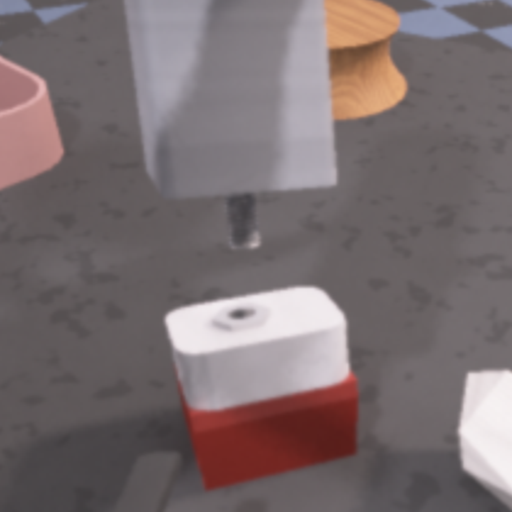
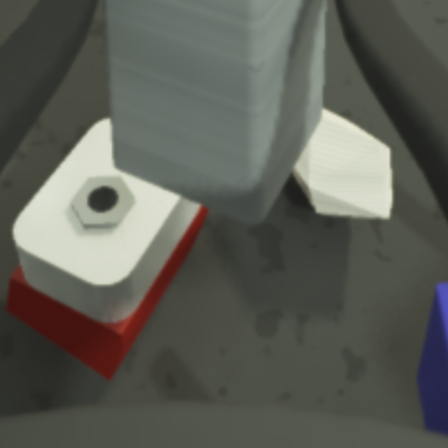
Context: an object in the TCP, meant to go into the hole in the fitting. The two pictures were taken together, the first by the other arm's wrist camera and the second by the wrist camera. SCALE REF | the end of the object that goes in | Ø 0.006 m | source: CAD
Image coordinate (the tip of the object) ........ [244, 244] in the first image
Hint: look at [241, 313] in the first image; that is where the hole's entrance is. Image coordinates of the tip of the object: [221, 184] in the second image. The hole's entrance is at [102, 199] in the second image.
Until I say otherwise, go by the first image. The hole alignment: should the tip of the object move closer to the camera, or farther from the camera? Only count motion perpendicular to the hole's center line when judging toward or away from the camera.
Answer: farther
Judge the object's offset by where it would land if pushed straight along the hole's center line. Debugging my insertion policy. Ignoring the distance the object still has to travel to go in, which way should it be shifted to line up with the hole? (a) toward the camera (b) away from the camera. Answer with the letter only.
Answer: b
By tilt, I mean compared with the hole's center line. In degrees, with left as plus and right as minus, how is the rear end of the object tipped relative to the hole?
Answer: -3°
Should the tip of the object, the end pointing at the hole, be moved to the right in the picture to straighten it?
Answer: Yes
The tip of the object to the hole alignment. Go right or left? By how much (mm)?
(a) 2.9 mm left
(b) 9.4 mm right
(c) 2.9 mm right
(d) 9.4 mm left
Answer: a
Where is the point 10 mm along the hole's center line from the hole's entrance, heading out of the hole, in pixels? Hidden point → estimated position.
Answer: [234, 273]
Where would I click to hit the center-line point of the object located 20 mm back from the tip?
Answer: [233, 133]
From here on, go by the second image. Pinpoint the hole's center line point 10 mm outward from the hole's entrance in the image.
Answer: [98, 170]
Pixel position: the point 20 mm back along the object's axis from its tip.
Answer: [220, 109]
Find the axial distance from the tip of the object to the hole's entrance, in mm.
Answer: 26.1
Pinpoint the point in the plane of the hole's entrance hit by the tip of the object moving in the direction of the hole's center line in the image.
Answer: [222, 262]
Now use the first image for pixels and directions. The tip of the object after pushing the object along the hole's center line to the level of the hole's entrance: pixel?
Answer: [263, 367]
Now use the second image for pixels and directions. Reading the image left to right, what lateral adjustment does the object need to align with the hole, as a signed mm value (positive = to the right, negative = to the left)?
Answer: -24.8 mm
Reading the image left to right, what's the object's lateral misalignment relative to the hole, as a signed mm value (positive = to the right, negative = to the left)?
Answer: +24.8 mm
